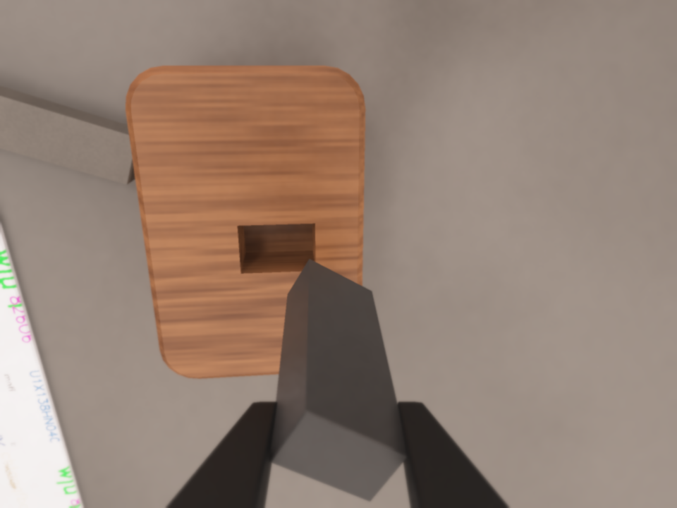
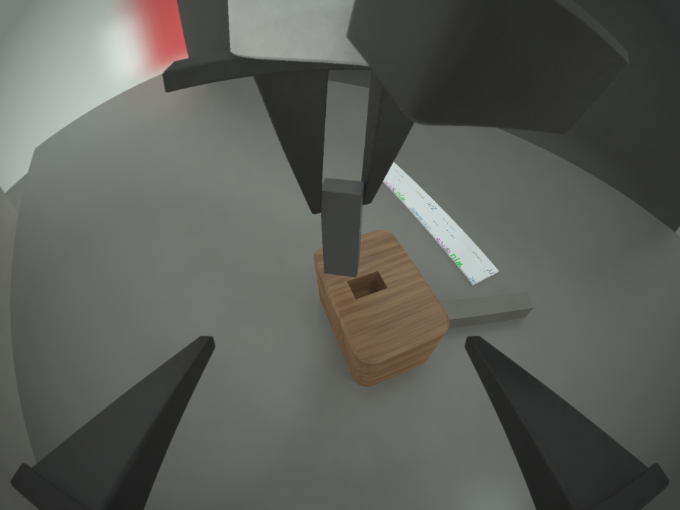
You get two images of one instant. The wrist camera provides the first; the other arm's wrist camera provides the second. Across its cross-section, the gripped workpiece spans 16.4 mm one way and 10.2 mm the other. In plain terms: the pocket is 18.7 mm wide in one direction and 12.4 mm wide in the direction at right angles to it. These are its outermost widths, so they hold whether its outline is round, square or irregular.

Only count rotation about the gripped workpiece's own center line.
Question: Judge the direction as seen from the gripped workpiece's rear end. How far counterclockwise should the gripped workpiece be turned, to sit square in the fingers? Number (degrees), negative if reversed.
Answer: 31
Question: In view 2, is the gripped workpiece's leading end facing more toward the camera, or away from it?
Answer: away
